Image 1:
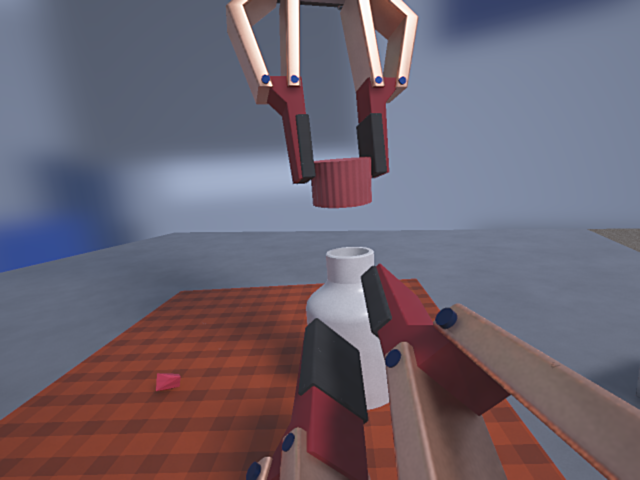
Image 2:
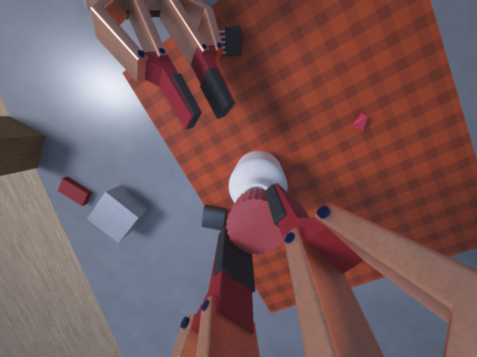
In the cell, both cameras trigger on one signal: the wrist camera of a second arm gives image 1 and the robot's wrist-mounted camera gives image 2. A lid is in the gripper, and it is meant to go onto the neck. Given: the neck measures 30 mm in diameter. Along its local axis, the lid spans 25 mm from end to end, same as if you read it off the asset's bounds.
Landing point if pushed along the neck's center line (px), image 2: x=258, y=196
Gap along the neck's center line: 31.1 mm
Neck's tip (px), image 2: x=256, y=199
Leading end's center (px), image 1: x=342, y=202
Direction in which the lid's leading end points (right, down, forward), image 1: [0.07, 0.95, 0.29]
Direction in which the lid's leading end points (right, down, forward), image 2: [0.15, -0.20, 0.97]
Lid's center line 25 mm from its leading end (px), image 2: x=255, y=227
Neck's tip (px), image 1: x=349, y=251
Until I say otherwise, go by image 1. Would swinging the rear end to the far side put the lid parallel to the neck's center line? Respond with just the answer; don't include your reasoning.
Yes
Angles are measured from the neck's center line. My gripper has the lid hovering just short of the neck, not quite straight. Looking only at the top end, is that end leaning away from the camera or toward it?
Toward the camera.
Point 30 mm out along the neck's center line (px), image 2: x=256, y=215
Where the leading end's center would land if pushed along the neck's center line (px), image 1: x=345, y=252
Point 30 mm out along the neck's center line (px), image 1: x=346, y=204
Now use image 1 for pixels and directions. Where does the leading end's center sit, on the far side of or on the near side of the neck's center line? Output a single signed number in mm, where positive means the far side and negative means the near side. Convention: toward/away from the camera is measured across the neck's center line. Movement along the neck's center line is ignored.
-2.1
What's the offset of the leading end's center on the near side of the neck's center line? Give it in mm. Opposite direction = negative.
2.1
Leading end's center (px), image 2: x=258, y=212
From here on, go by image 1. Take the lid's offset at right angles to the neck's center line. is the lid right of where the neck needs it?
no
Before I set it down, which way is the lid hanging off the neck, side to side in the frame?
Left
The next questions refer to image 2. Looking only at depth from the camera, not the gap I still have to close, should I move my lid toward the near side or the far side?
Toward the far side.
